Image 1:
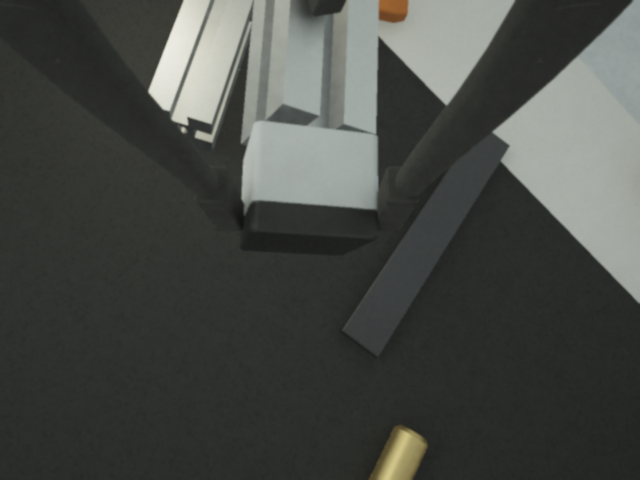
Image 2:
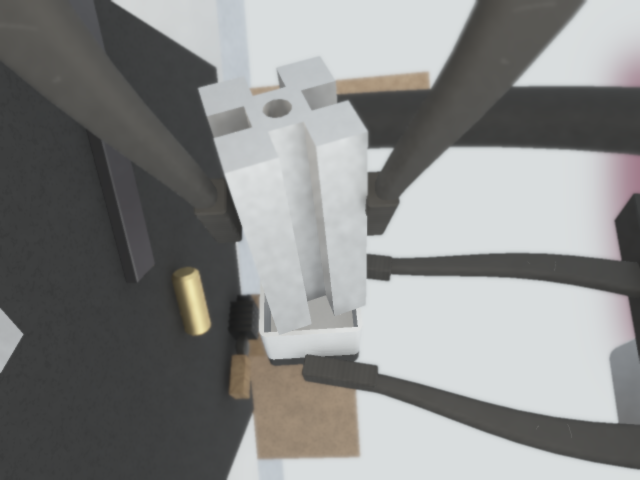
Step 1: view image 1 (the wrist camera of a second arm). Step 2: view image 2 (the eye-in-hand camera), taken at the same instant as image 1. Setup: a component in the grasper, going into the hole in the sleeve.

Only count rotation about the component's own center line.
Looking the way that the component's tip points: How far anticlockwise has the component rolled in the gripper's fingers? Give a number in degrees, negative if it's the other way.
16
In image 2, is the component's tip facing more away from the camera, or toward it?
Away
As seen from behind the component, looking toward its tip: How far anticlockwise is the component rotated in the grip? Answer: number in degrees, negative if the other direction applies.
16
